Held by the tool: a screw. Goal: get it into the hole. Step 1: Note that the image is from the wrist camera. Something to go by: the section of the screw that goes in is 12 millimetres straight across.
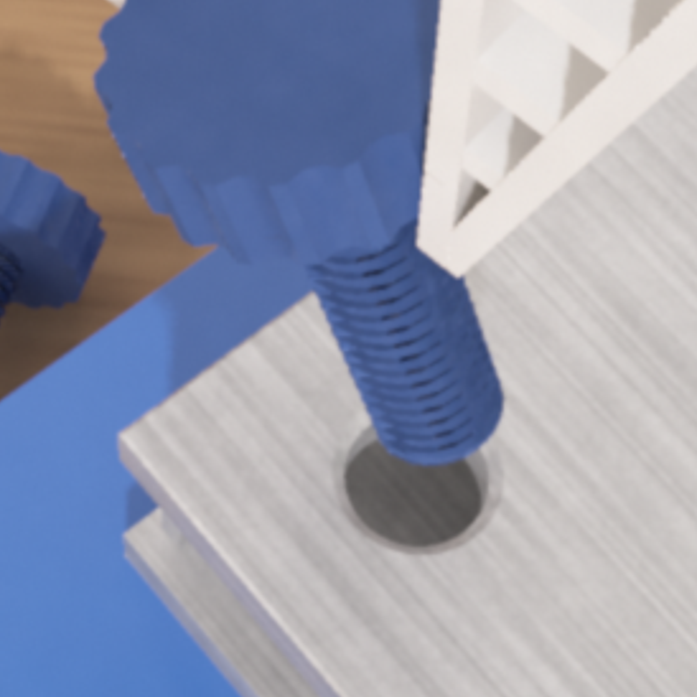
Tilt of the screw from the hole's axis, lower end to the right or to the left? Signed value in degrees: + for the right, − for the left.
21

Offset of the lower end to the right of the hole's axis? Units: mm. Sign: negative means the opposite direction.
0.3

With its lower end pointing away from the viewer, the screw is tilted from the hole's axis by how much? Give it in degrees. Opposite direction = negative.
-6

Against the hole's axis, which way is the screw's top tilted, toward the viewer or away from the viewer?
away

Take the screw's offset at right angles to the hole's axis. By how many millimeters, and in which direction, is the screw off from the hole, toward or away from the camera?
0.8 mm away from the camera

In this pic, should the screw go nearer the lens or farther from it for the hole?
Nearer

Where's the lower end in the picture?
[439, 410]

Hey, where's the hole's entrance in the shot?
[417, 473]

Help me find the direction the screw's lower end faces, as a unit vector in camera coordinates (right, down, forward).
[0.28, 0.58, 0.76]

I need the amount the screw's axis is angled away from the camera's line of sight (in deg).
36°

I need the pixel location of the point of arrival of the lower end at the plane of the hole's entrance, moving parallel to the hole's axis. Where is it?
[423, 466]
